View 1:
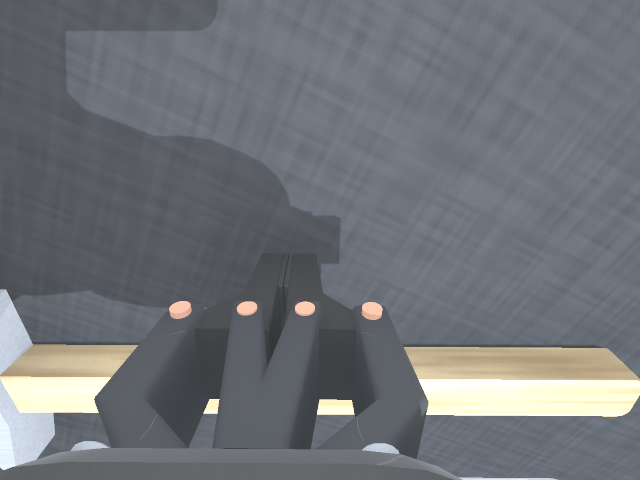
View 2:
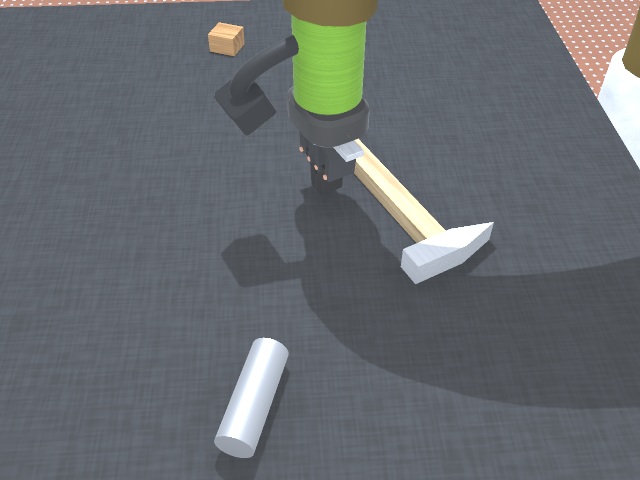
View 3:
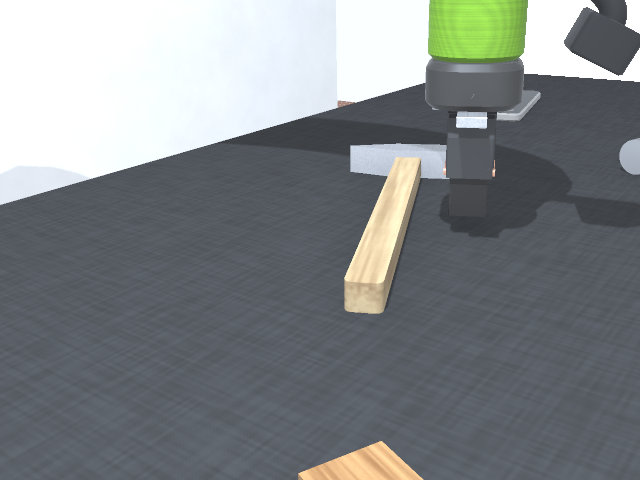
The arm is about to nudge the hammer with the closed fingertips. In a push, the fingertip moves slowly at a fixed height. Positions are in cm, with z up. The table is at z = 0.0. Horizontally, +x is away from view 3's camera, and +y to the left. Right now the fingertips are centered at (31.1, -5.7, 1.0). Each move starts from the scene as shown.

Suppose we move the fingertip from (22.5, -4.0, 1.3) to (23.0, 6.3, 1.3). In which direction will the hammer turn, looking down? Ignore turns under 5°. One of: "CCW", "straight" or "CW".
CW

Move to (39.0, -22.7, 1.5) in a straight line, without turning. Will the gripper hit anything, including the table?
No

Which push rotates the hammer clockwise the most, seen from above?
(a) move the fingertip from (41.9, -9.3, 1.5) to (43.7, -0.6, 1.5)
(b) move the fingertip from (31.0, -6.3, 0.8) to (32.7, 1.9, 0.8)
(b)

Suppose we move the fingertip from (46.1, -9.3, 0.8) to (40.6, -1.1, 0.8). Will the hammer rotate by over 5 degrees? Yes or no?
No

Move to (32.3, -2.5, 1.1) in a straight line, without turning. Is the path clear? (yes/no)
no

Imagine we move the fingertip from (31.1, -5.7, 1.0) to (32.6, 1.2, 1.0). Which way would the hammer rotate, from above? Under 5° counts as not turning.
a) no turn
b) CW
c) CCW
b

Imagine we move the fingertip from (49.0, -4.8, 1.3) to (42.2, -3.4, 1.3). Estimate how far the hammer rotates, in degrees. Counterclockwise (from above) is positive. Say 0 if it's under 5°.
0

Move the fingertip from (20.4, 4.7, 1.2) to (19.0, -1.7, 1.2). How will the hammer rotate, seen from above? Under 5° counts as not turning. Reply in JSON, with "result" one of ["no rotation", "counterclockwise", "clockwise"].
{"result": "counterclockwise"}

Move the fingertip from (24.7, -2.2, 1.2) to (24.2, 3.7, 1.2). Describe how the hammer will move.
It slides, and turns clockwise by about 15° (seen from above).

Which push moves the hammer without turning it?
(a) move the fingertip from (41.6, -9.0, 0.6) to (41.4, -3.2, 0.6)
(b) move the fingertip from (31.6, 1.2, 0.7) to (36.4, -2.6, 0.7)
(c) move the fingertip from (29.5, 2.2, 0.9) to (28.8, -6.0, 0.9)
(a)

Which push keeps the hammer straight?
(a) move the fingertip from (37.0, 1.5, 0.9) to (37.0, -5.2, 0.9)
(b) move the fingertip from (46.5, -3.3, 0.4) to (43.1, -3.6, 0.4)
(b)
